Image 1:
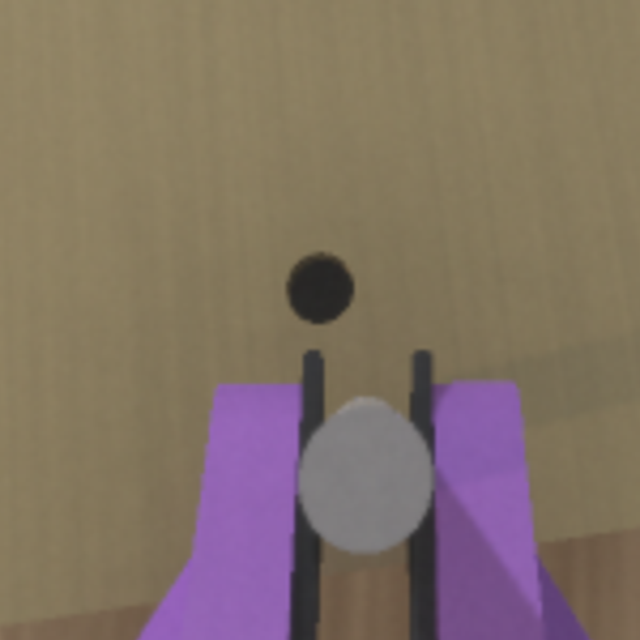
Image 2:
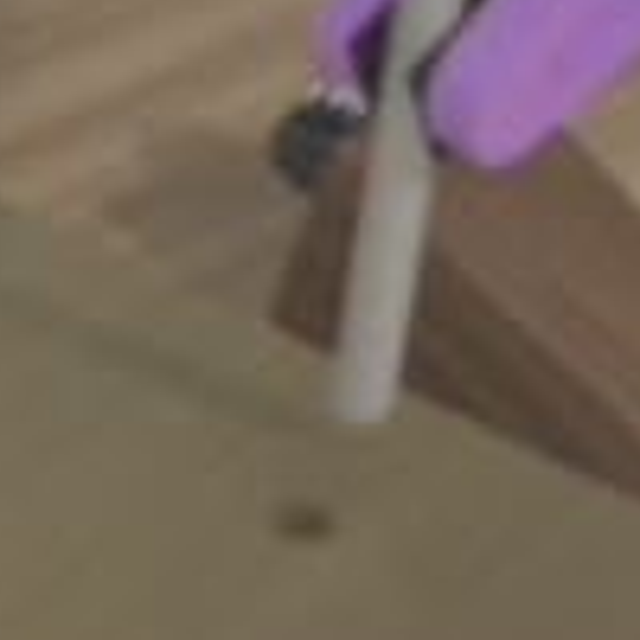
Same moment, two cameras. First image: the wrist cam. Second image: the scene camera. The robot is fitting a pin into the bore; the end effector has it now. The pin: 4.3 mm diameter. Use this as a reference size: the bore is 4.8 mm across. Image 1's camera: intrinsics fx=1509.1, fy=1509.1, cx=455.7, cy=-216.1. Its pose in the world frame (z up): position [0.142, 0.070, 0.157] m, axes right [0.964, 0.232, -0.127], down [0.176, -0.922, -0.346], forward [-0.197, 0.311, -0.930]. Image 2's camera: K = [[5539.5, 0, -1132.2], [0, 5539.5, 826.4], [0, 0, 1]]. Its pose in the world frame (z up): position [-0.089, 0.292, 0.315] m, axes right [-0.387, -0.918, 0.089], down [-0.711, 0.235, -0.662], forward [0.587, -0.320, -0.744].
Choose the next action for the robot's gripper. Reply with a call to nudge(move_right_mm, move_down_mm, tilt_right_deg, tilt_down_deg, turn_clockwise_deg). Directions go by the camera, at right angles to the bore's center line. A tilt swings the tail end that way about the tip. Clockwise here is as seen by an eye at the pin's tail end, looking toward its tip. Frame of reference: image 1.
nudge(-3.5, -9.2, 0, 0, 0)
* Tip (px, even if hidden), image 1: [366, 430]
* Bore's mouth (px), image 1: [320, 288]
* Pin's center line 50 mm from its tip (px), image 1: [366, 468]
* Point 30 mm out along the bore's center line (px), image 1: [303, 252]
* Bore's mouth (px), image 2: [301, 521]
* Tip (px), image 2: [357, 419]
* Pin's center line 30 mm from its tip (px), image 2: [418, 65]
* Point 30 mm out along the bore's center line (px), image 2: [359, 168]
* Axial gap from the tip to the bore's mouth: 3 mm
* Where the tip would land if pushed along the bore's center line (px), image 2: [352, 448]
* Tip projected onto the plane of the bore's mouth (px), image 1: [366, 429]
